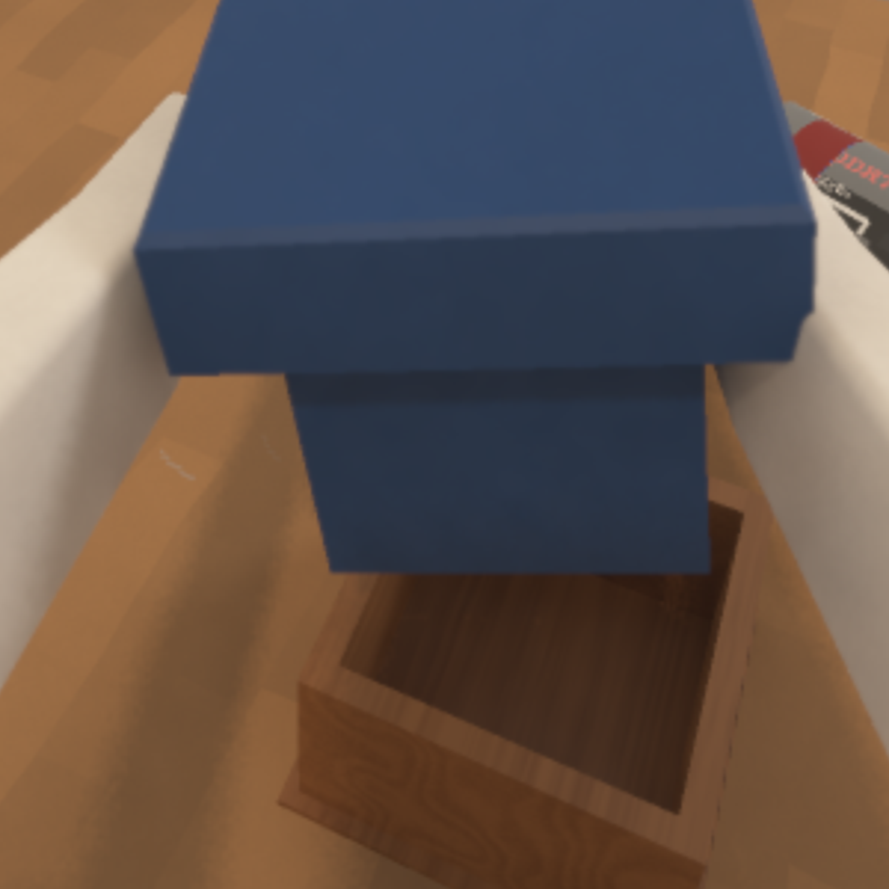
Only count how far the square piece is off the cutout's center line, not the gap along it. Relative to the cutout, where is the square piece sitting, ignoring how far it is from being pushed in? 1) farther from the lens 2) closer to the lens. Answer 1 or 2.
1
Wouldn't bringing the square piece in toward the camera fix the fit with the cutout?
Yes
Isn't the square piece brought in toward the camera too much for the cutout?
No
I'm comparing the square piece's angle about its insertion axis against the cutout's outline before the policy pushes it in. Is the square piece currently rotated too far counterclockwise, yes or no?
Yes.
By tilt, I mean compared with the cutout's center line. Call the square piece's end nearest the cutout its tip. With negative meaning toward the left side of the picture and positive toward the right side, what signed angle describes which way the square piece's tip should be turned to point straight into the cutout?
-10°
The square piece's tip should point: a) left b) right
a
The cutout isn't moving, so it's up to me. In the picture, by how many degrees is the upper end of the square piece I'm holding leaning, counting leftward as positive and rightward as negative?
10°
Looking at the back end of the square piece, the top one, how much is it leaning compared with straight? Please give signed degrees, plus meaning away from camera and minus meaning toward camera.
+2°
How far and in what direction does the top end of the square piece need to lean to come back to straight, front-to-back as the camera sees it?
2° toward the camera
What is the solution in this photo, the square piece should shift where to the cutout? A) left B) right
B
